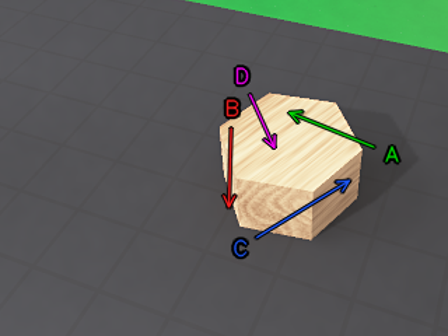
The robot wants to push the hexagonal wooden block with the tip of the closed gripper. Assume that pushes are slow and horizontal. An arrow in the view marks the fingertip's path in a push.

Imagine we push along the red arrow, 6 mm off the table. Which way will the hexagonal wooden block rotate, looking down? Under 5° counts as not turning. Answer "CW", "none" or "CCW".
CCW
